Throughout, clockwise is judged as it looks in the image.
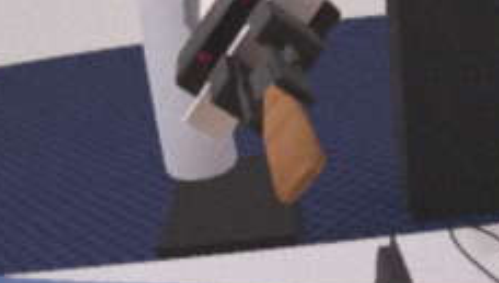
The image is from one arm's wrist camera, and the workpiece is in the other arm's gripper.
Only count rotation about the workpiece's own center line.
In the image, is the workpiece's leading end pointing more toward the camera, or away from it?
Toward

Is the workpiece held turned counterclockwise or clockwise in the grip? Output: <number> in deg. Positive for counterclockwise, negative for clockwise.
-5.1

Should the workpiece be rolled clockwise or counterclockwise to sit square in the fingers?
Counterclockwise
